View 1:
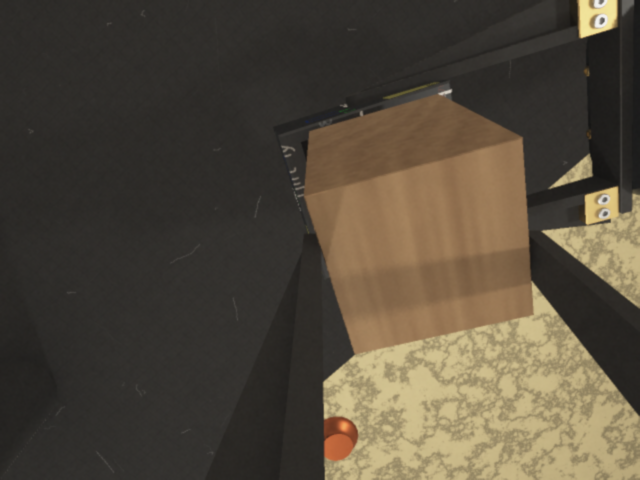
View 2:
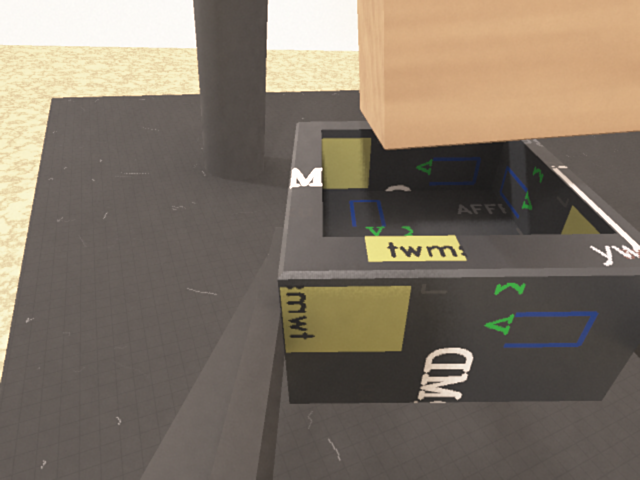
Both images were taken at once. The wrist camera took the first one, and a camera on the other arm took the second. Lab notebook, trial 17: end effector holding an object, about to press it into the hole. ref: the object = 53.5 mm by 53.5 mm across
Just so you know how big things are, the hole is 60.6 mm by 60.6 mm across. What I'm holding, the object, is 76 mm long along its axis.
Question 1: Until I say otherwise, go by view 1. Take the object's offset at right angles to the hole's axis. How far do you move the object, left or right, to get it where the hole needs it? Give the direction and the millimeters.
2 mm right

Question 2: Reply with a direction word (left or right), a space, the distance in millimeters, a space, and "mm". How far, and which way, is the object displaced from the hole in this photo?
left 2 mm

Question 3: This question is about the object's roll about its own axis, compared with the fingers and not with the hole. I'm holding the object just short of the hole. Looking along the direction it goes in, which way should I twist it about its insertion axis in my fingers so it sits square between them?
Clockwise

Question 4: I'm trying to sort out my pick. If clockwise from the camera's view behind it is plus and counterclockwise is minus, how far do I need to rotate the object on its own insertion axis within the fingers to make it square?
15°

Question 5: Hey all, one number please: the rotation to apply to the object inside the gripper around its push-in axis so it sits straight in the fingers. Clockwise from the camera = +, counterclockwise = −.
15°

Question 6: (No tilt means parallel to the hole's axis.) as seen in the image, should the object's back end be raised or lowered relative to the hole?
it should be raised.

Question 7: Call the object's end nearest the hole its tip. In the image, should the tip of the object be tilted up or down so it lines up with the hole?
down

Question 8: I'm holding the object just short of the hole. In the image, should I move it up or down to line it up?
down

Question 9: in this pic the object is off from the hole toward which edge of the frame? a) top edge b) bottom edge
a

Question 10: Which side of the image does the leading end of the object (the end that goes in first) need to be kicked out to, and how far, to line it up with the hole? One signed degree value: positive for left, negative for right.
9°
